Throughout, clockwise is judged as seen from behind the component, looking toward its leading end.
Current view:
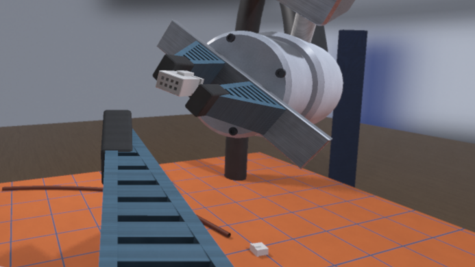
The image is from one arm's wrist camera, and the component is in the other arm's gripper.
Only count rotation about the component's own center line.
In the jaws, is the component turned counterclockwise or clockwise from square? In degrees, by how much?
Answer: 20° clockwise
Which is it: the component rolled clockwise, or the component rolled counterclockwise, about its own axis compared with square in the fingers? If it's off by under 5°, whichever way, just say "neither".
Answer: clockwise
